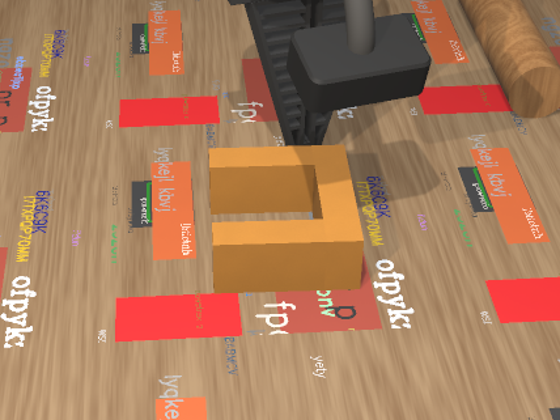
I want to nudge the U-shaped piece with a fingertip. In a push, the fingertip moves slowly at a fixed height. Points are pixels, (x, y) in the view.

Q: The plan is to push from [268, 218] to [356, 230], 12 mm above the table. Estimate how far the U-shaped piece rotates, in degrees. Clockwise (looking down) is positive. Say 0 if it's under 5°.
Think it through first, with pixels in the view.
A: In the view, it goes mostly right.
The center of mass is at [294, 215]. Projected to the push's height, it's at [294, 221].
The push's line passes through the center of mass.
Pushing right, through the center of mass, slides it with almost no turn.
Answer: 0
